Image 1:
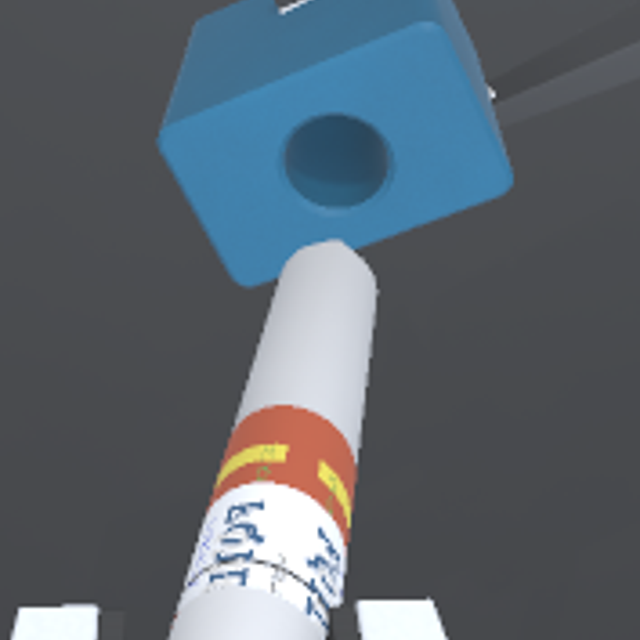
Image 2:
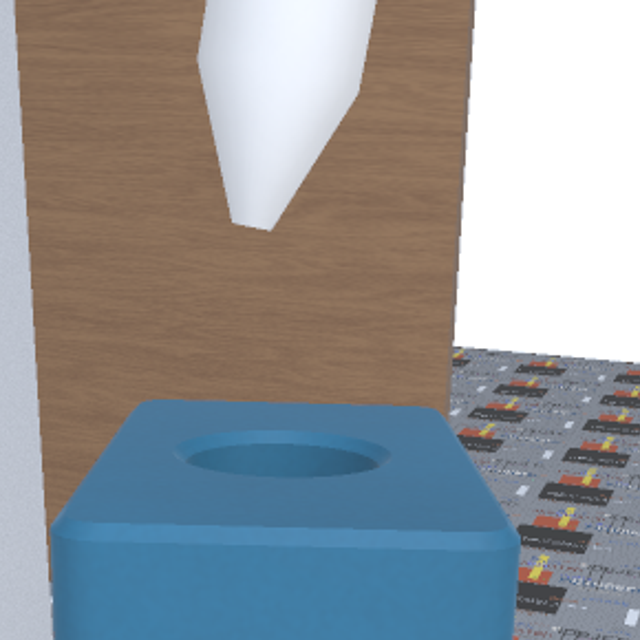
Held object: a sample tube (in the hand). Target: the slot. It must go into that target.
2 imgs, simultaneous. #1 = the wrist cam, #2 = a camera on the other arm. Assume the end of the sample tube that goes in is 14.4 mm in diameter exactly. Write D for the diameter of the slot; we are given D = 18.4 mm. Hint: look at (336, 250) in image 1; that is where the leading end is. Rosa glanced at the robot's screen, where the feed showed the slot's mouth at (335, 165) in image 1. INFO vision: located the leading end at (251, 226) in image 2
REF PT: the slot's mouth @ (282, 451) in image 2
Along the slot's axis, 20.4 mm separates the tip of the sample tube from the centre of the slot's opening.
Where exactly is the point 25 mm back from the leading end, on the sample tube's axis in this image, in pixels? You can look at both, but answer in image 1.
(318, 331)
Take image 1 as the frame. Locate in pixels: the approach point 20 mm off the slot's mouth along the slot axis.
(335, 229)
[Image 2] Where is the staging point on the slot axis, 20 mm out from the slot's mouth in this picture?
(287, 232)
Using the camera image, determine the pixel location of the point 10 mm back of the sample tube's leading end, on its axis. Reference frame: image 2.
(272, 111)
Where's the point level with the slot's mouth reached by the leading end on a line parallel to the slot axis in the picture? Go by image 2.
(248, 447)
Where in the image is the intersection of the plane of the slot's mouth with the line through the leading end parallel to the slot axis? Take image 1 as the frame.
(336, 183)
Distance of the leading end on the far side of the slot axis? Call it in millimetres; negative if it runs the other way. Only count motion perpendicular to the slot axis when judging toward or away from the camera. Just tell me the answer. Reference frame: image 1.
4
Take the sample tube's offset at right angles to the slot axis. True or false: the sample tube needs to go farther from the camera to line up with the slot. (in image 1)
False
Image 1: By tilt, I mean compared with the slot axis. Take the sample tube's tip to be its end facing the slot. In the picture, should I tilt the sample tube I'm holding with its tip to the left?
Yes
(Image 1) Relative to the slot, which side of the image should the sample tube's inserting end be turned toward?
Left
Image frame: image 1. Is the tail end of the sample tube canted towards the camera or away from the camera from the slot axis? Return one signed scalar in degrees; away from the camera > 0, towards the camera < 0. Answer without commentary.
-8
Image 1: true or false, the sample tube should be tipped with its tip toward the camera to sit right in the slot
true
